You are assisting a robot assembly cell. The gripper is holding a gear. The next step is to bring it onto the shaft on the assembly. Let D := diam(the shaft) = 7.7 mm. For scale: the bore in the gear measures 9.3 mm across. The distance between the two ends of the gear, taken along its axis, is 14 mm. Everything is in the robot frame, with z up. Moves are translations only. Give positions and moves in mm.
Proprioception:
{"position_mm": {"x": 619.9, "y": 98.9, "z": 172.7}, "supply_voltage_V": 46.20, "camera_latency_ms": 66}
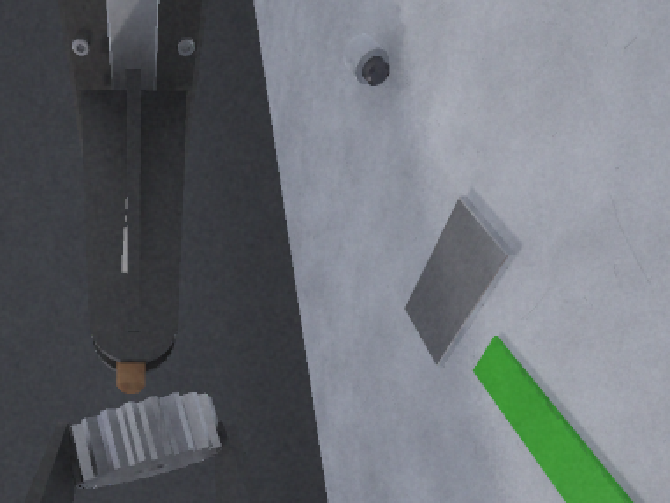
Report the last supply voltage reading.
46.20 V
